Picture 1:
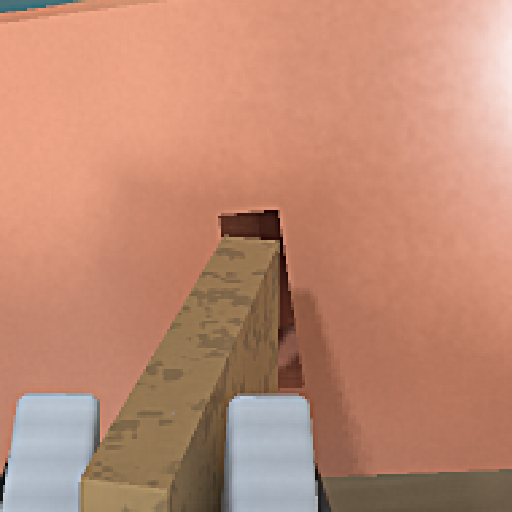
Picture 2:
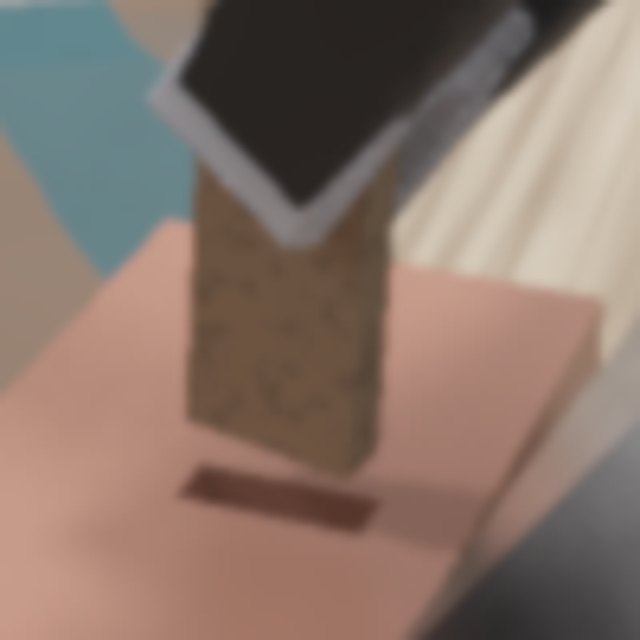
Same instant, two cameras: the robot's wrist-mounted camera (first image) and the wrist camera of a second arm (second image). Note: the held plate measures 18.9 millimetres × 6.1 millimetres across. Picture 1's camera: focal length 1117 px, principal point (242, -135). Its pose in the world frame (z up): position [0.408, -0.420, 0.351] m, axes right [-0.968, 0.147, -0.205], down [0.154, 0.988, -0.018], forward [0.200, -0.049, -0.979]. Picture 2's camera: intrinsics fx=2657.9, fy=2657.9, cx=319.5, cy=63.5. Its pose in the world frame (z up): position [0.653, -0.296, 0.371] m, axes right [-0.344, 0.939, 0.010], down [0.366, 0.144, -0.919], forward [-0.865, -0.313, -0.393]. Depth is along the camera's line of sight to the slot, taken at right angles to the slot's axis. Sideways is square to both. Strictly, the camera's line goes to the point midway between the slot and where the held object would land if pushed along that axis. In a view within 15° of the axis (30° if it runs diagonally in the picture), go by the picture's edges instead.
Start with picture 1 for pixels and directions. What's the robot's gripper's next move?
Twist the held plate 10° counterclockwise, as seen from its back end. Then guide it straight in.
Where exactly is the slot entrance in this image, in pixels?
(261, 300)
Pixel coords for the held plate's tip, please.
(250, 325)
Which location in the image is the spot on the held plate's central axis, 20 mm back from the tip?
(209, 421)
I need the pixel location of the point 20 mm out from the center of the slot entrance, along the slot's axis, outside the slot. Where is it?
(221, 376)
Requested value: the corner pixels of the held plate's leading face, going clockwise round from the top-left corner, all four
(224, 235), (280, 240), (276, 415), (221, 409)
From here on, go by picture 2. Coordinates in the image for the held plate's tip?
(280, 438)
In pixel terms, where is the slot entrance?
(278, 498)
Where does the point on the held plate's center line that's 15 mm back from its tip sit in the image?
(288, 306)
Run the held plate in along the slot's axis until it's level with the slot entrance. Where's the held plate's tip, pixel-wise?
(280, 498)
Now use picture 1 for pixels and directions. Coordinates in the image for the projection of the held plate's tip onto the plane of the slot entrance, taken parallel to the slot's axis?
(262, 301)
